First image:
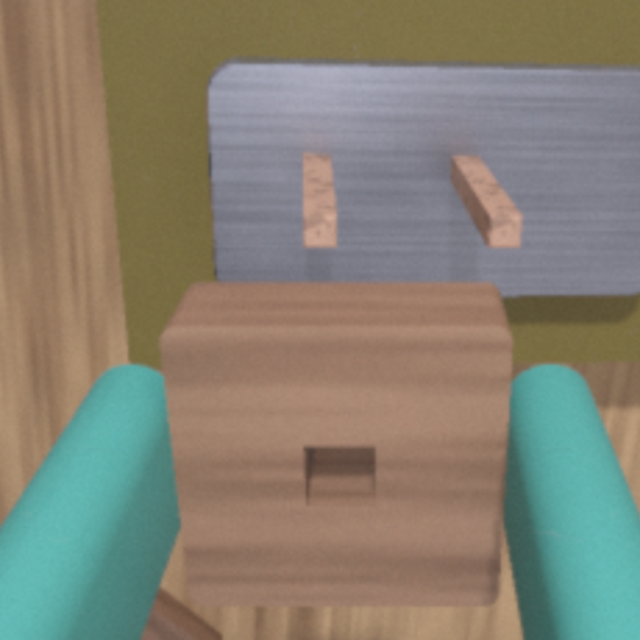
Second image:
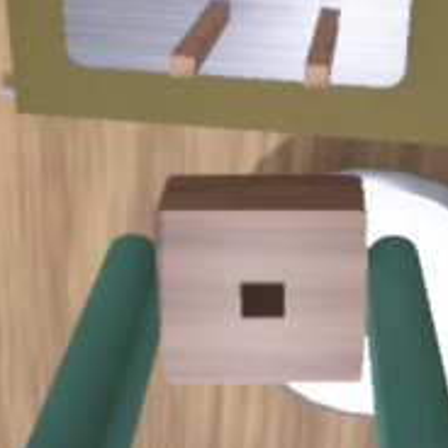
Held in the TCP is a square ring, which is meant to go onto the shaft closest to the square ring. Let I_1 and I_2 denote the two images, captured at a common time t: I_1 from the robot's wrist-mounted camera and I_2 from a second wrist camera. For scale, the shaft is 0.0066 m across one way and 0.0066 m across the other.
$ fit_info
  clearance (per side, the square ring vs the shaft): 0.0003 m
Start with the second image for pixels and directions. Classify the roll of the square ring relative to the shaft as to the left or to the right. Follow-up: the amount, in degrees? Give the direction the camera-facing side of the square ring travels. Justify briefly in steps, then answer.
Across its leading end, its midline runs from (170, 258) to (361, 258)
Matched to the shaft, that would run from (170, 255) to (361, 261)
So it's rolled about 2° to the left
So: left, 2°
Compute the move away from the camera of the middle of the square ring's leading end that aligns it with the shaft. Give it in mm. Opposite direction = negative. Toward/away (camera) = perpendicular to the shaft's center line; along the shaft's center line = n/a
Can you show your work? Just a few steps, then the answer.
The second image: leading end at (266, 258), shaft at (316, 75)
The first image: leading end at (346, 418), shaft at (319, 232)
Let g be the gap along the axis, d the offset away from the second image's camera, and s the offset to the right in the second image
s ≈ -1.2 mm
In the second image it looks 34.0 mm out along the axis: 0.39 g + 0.92 d + 0.01 s = 34.0
In the first image it looks 21.5 mm out along the axis: 0.32 g - 0.92 d - 0.21 s = 21.5
Solving: g = 77.8 mm, d = 4.0 mm
So: -4.0
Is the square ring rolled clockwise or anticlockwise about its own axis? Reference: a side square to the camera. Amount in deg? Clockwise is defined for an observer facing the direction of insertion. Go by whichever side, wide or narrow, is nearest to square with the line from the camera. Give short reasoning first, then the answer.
Across its leading end, its midline runs from (170, 258) to (361, 258)
Square to the camera, that would run from (170, 250) to (361, 265)
So it's rolled about 5° anticlockwise
So: anticlockwise, 5°
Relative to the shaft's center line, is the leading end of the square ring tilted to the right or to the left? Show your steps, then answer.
Leading end at (266, 258)
10 mm back along its center line: (263, 293)
If it were straight, that would be at (257, 293)
The difference has a component of 5.5 px to the right
At about 5.99 px/mm, that's 5.5 / 5.99 = 0.9 mm
Its tail end leans asin(0.9 / 10) = 5° that way, so its leading end points to the left
So: left
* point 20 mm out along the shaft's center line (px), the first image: (321, 268)
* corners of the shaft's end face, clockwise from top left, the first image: (305, 219), (334, 219), (333, 245), (305, 245)
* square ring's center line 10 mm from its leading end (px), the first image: (341, 467)
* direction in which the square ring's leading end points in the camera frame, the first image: [0.00, -0.39, 0.92]
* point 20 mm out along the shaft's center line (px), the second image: (309, 106)
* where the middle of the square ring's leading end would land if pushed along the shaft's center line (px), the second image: (309, 87)
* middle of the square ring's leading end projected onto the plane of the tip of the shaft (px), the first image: (329, 215)
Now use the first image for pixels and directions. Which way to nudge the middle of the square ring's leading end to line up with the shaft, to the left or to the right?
left
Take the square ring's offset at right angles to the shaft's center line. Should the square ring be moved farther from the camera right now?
Yes
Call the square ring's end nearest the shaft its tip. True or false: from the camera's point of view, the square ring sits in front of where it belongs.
True
